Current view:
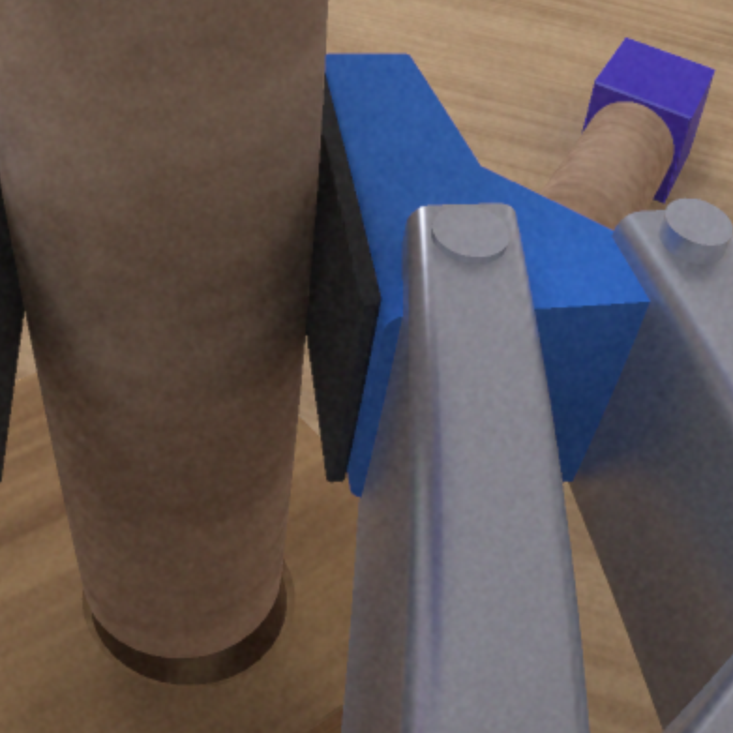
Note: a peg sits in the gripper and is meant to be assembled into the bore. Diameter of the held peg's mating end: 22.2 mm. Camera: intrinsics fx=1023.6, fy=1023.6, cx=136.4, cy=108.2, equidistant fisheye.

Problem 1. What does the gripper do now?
Tilt the peg's tail end 2° to the right and 3° further from the camera, pivoting on its bottom. Shift the peg 1 mm to the right and 1 mm further from the camera. Then push it straight in.
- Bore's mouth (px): (188, 595)
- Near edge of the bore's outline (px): (186, 682)
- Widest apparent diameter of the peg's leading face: 198 px
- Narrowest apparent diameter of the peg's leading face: 169 px
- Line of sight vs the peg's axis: 28°
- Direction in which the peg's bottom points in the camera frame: [0.06, 0.81, 0.59]
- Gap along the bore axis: 7 mm
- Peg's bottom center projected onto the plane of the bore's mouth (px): (180, 599)
